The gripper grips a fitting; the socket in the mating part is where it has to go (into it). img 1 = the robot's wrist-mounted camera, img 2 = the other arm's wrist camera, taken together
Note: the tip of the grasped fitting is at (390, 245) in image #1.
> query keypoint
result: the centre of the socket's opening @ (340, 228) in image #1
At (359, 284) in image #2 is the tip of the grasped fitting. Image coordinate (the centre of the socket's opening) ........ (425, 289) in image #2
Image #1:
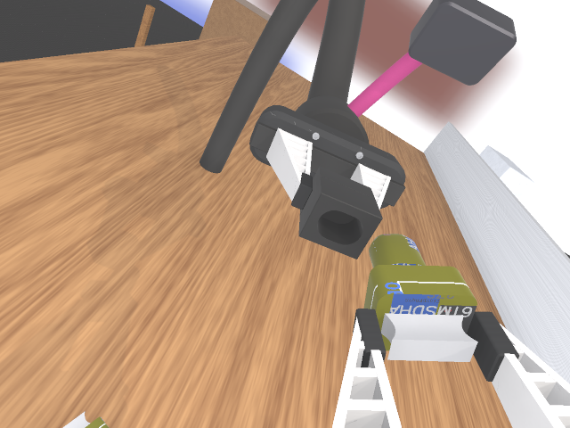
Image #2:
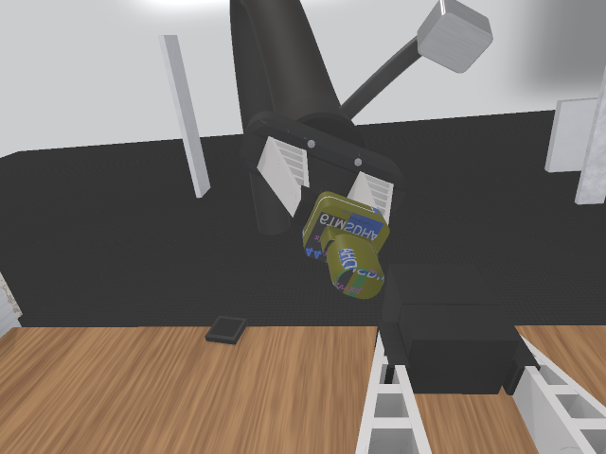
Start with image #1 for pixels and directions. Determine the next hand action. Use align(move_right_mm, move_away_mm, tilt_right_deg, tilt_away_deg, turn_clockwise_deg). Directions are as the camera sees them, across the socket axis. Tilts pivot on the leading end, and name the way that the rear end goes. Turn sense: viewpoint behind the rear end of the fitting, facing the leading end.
align(-20.7, -15.6, -1, -4, 22)
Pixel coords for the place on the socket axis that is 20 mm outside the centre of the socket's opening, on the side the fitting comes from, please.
(343, 250)
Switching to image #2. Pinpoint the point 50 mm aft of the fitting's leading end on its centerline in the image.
(341, 224)
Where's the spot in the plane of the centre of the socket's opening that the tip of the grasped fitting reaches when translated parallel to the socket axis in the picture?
(360, 285)
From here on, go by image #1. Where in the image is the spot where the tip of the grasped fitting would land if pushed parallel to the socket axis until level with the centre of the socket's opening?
(390, 244)
